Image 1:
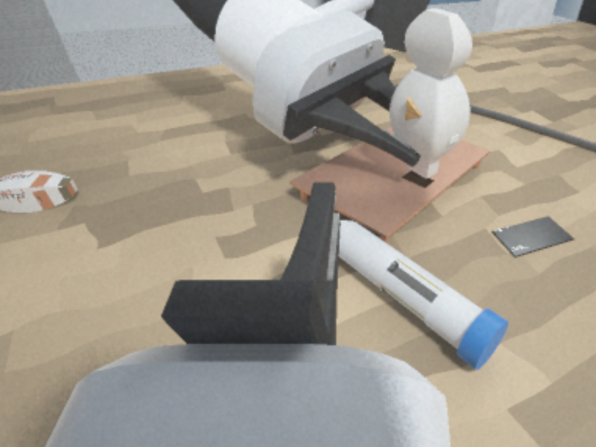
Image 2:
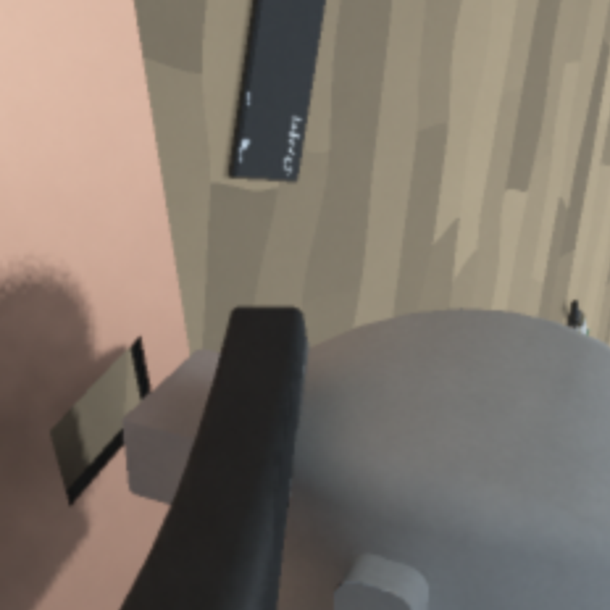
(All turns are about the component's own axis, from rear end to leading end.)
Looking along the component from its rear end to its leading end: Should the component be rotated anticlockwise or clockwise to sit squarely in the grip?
anticlockwise
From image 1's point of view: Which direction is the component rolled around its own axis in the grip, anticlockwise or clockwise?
clockwise
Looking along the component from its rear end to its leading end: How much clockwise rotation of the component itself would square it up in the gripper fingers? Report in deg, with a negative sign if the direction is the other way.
-15
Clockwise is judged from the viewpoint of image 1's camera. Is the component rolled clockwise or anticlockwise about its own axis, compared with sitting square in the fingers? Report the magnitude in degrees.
15° clockwise
